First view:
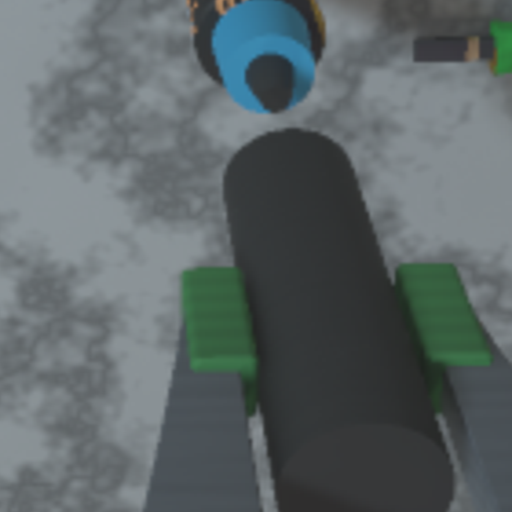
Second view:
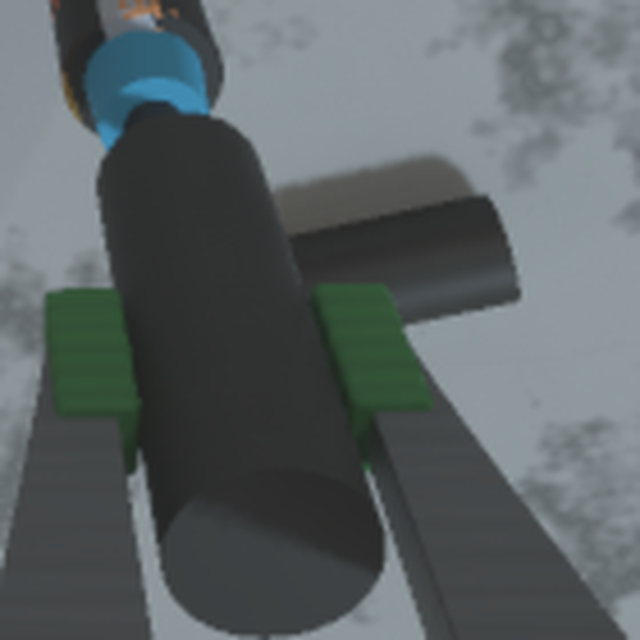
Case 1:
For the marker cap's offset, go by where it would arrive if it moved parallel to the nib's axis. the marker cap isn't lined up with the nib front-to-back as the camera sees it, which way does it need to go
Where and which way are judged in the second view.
back, away from the camera
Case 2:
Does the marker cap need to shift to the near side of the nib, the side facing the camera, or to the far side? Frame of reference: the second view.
far
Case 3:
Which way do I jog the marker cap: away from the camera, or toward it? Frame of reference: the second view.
away
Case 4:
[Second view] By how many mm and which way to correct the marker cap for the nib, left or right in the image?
1.2 mm left
